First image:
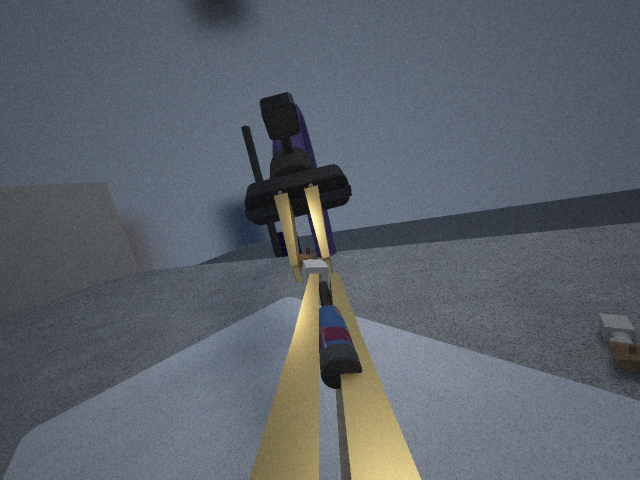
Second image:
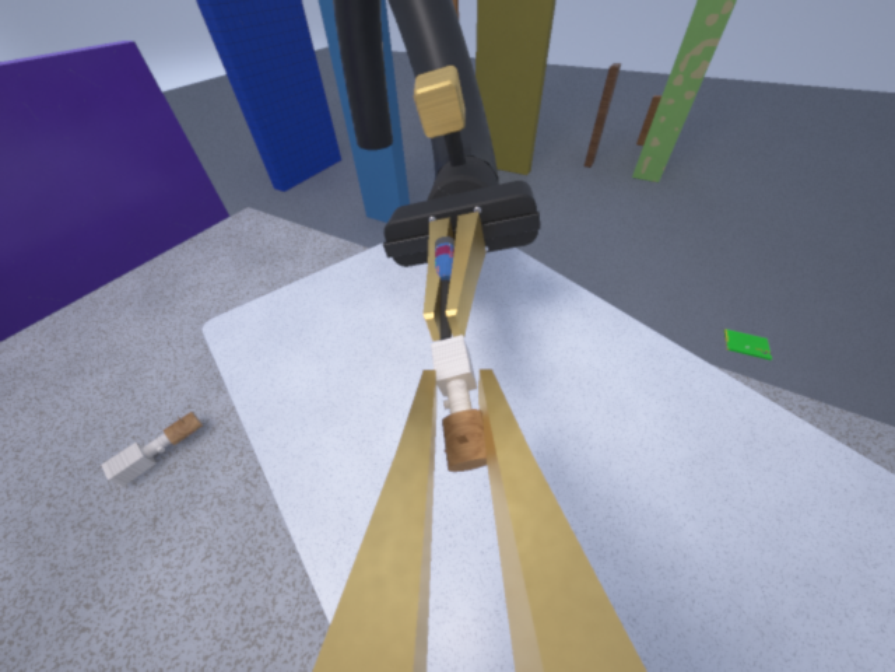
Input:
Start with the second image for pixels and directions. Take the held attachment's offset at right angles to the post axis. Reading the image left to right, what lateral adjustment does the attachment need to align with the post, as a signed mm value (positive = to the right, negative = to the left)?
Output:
-2.2 mm
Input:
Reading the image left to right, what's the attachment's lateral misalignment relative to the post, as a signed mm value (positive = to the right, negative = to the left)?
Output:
+2.2 mm
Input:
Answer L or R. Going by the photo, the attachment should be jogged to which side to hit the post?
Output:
L
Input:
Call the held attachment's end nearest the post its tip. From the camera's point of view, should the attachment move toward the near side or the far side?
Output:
Toward the far side.
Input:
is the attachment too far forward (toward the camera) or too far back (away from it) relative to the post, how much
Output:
too far forward, 2.8 mm
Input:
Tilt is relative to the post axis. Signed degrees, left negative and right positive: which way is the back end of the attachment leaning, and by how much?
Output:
+6.4°
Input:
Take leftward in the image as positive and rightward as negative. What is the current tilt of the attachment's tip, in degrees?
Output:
6.4°
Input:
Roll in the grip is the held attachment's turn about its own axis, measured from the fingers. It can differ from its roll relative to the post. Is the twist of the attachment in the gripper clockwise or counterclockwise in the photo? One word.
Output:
counterclockwise
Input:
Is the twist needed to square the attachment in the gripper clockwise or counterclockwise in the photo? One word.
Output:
clockwise
